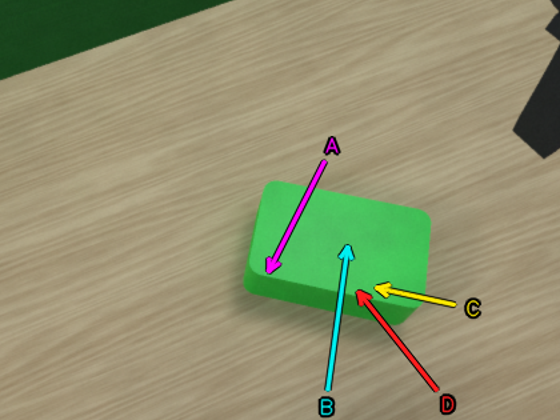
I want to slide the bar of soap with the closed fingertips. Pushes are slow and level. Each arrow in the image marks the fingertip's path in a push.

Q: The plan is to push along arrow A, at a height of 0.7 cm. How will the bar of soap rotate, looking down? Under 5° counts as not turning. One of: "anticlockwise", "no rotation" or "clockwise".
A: anticlockwise

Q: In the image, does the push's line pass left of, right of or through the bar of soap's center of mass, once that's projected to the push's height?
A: Left of it

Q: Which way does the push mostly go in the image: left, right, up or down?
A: down

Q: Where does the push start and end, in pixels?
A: From [324, 162] to [269, 270]
